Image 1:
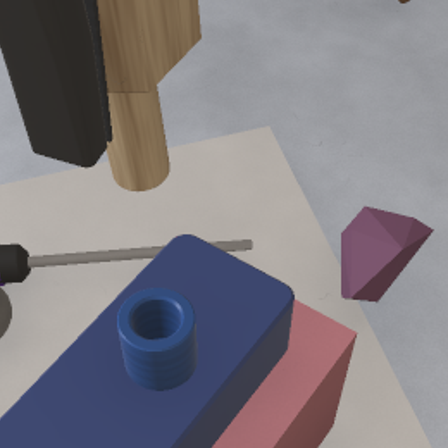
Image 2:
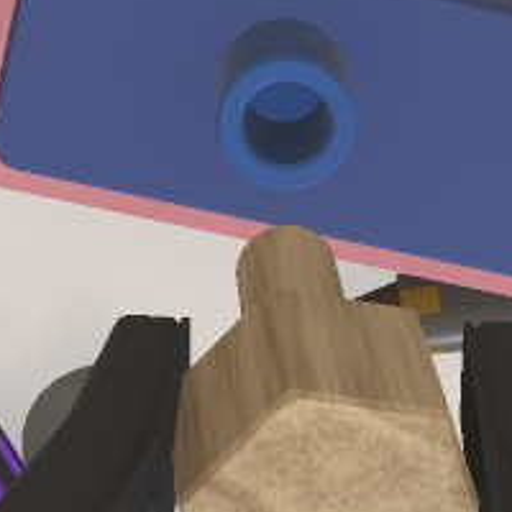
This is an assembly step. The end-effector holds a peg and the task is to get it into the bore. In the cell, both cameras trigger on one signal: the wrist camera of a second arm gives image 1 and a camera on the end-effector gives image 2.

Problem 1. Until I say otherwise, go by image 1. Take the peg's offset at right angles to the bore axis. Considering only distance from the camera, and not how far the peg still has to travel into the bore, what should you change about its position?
Move it closer to the camera
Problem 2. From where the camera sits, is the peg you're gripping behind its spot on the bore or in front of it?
Behind
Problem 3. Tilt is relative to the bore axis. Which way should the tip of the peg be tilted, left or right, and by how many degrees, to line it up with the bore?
Left, 4 degrees
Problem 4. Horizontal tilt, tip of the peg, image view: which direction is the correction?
Left
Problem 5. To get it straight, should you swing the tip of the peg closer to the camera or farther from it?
closer
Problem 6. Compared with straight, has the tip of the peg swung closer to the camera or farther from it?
farther
